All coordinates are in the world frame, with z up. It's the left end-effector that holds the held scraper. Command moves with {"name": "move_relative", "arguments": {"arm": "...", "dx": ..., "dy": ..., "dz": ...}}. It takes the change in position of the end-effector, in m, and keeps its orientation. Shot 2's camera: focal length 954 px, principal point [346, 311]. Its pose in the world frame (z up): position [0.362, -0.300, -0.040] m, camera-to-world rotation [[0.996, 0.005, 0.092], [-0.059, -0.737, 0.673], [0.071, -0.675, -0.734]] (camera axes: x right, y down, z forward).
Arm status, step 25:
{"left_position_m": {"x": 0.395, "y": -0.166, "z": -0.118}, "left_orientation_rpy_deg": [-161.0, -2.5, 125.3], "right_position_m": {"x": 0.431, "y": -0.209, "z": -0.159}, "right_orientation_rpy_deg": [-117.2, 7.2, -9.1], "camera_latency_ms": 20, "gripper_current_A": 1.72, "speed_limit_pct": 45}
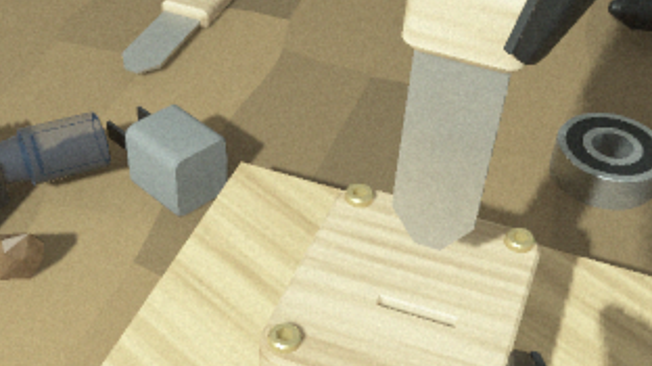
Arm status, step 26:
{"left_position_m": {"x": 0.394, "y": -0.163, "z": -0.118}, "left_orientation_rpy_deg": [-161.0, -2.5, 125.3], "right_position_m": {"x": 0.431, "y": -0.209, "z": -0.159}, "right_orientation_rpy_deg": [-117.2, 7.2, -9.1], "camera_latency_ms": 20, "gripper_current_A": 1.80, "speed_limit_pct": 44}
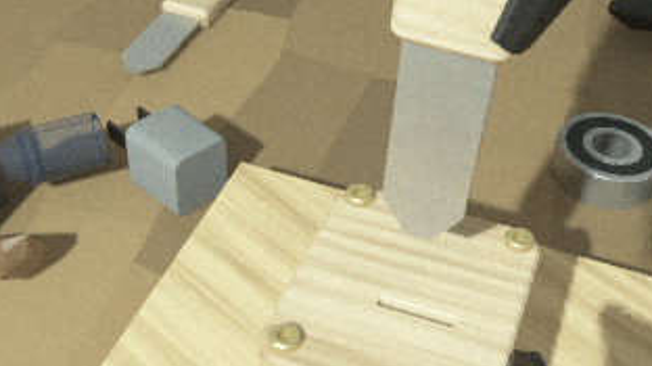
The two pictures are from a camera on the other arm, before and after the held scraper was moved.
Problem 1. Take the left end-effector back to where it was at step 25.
{"name": "move_relative", "arguments": {"arm": "left", "dx": 0.001, "dy": -0.003, "dz": 0.000}}

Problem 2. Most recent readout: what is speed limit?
44%
